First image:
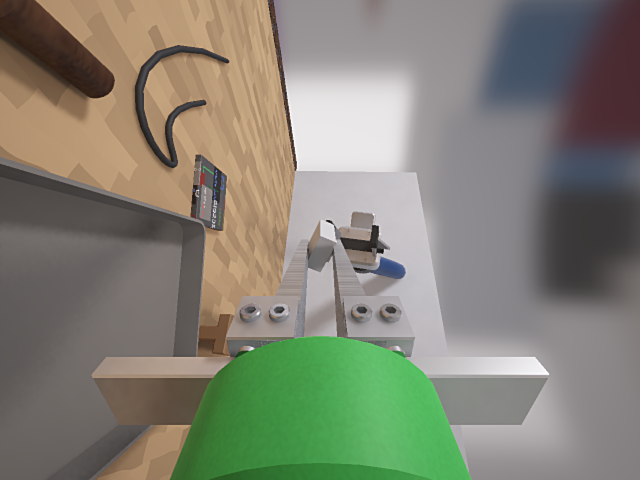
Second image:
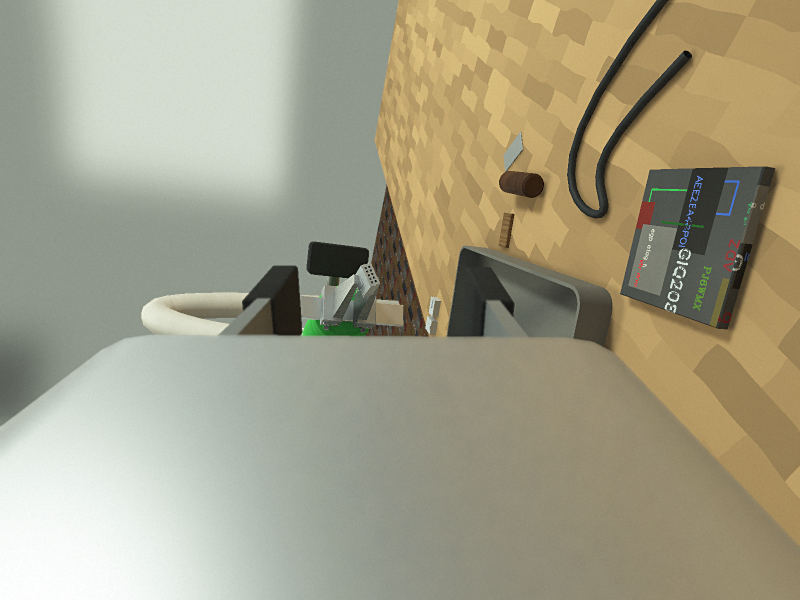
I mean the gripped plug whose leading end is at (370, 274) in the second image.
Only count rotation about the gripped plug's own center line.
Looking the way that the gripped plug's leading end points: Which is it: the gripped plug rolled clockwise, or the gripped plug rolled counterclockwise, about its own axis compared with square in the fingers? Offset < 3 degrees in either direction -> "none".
Clockwise
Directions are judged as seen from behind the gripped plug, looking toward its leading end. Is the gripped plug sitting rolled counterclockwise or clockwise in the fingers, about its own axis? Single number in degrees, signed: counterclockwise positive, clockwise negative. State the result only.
-25
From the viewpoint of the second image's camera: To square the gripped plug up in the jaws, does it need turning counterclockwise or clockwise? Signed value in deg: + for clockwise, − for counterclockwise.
25
